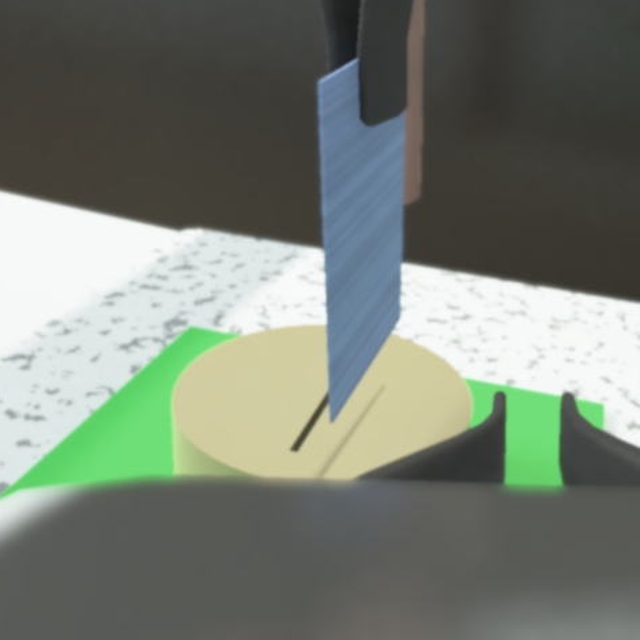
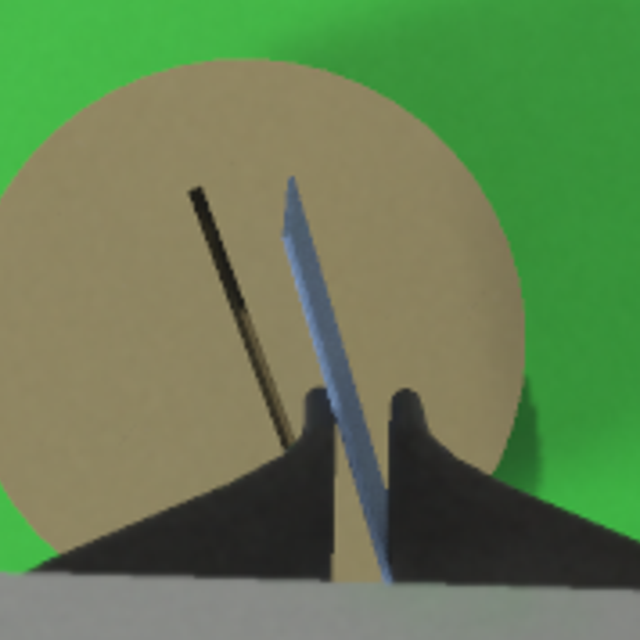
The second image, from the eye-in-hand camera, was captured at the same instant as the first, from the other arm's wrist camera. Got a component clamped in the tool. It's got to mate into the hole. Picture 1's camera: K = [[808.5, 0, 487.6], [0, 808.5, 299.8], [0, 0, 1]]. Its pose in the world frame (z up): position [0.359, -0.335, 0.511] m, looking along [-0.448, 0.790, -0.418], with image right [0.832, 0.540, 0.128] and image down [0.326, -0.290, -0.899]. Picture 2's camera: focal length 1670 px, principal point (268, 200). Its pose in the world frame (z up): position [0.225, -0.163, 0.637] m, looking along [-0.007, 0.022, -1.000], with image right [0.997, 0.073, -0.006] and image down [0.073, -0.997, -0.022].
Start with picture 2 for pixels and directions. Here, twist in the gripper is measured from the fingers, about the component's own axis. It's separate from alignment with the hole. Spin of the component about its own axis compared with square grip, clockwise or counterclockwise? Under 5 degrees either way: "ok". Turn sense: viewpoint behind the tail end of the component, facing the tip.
Counterclockwise

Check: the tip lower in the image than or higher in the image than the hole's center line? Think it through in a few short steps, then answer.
Tip at (343, 356), hole at (257, 357)
Gap along the axis ≈ 15.0 mm
Pushed straight in, it lands at (339, 349)
Its miss has a component of 8.3 px up in the image
Scale that way ≈ 6.55 px/mm
Offset = 8.3 / 6.55 = 1.3 mm
Final answer: Higher

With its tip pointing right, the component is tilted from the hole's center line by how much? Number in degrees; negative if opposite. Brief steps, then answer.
Tip at (343, 356)
50 mm back along its center line: (355, 431)
If it were straight, that would be at (360, 387)
The difference has a component of 5.2 px left
At about 8.76 px/mm, that's 5.2 / 8.76 = 0.6 mm
Its tail end leans asin(0.6 / 50) = 1° that way, so its tip points right
Final answer: 1

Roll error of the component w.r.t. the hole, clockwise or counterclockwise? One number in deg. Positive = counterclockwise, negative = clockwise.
-4

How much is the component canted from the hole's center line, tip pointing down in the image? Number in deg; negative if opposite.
-6

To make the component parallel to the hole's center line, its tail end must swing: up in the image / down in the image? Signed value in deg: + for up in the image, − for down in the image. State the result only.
6
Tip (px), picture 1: (368, 366)
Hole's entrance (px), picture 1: (327, 397)
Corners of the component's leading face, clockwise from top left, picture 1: (396, 321), (399, 321), (335, 420), (331, 420)
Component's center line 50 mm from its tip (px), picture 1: (368, 200)
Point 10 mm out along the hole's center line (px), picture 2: (256, 362)
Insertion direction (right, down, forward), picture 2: [0.01, 0.02, 1.00]
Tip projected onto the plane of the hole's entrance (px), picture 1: (365, 411)

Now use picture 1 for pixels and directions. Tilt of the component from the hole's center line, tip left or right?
Right

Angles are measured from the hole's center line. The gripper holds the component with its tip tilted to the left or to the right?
The tip is tilted to the right.
